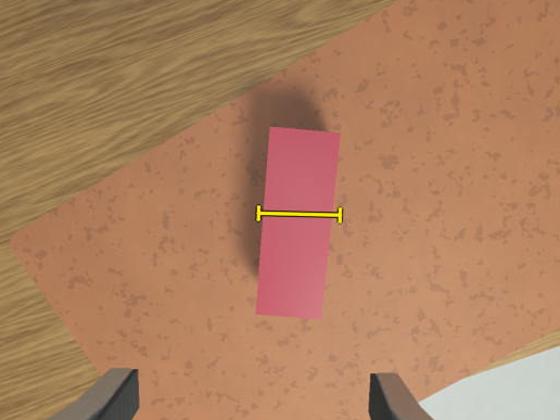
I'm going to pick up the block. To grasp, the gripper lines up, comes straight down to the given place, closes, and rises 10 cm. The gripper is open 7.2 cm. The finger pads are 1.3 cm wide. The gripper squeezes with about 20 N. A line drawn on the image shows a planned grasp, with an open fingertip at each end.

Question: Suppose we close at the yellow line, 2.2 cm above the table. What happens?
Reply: It's held firmly, and lifts cleanly.
